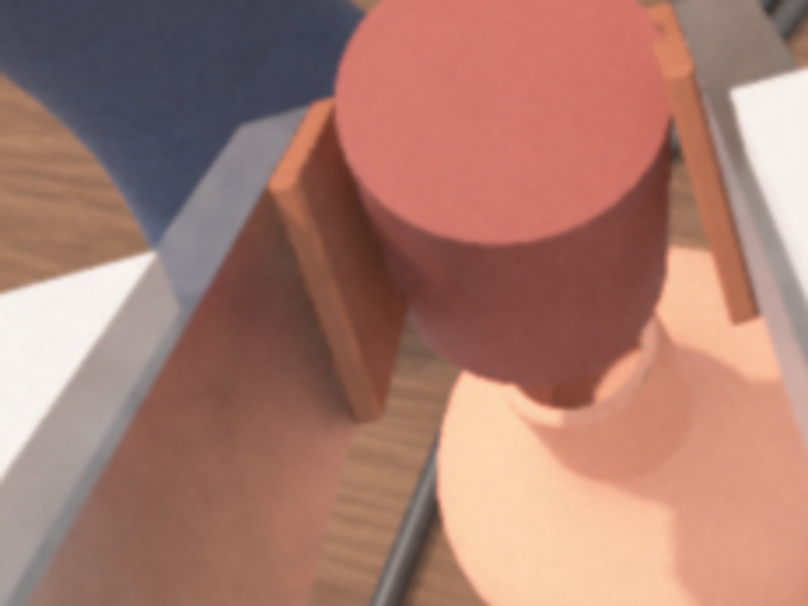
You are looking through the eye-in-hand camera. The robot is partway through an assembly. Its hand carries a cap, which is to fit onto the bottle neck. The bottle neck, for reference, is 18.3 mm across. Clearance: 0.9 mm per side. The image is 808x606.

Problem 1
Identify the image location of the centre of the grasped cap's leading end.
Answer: (532, 258)
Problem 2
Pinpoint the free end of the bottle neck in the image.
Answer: (572, 341)
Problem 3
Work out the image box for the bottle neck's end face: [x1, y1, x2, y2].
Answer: [488, 262, 658, 425]
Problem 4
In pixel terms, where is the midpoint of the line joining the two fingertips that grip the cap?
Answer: (523, 161)
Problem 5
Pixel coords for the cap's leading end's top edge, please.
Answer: (532, 138)
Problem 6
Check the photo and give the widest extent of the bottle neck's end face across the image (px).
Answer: 177 px
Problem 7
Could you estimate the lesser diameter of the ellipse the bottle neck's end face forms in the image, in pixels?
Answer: 155 px
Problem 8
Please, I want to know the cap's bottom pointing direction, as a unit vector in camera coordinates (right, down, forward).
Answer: [0.06, 0.44, 0.90]
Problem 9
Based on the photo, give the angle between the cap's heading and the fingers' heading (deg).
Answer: 45 degrees
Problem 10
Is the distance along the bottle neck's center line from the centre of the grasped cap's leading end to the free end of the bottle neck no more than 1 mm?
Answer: No
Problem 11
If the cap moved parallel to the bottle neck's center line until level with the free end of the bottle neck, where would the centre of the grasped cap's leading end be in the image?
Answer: (604, 365)
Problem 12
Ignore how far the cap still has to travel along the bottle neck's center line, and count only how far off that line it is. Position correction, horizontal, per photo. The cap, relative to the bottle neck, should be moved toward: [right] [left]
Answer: Left
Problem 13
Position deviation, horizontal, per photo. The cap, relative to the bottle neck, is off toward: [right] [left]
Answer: Right
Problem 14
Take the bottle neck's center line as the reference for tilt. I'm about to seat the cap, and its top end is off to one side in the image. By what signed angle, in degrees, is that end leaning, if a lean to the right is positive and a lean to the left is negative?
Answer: 13°
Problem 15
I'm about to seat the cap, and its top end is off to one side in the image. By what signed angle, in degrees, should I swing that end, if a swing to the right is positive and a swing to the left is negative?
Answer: -13°
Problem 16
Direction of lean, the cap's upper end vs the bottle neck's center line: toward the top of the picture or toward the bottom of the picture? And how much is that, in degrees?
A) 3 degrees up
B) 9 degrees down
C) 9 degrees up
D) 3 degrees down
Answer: D
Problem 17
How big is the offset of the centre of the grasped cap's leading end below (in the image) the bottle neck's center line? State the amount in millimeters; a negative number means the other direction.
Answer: 3.0
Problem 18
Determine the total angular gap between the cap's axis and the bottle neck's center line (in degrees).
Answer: 14 degrees
